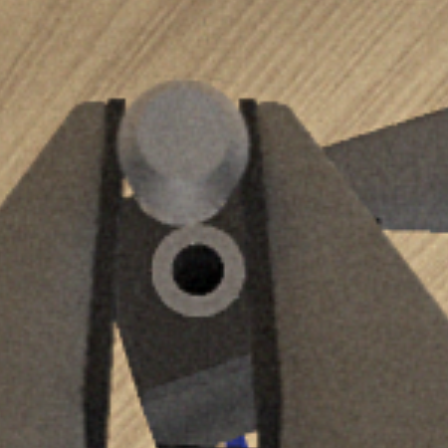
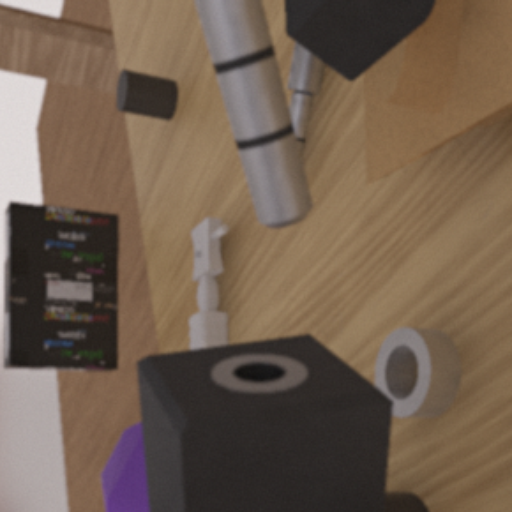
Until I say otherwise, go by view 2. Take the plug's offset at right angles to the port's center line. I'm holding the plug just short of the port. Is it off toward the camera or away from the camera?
It's off away from the camera.
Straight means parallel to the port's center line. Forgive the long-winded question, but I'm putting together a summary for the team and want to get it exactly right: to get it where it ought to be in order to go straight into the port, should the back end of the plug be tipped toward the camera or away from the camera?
Away
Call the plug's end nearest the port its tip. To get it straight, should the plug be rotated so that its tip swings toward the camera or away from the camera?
Toward the camera
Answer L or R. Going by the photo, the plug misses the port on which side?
R
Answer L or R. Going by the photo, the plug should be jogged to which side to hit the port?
L
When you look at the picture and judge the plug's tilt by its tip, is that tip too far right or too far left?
The tip is too far right.
